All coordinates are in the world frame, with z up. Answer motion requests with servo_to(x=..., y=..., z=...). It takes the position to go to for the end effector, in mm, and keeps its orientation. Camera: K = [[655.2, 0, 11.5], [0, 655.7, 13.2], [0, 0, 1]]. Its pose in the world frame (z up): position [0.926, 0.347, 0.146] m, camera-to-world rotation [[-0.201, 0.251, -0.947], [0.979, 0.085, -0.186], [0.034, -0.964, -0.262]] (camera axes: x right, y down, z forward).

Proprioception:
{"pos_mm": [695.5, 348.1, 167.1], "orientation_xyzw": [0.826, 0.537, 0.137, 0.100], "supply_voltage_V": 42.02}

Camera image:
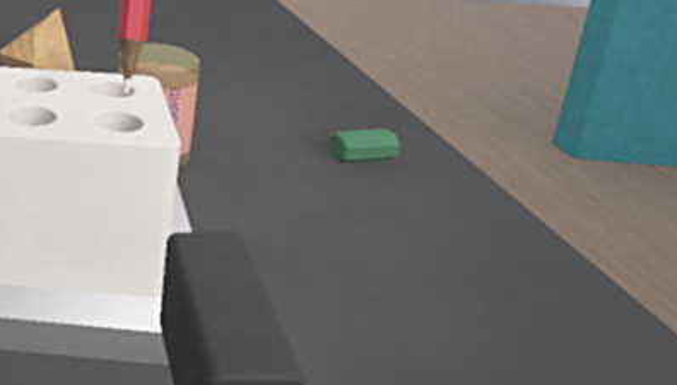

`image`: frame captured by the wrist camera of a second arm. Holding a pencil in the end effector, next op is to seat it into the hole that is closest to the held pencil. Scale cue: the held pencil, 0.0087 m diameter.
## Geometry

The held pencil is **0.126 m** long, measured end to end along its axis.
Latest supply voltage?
42.02 V
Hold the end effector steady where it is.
servo_to(x=695.5, y=348.1, z=167.1)
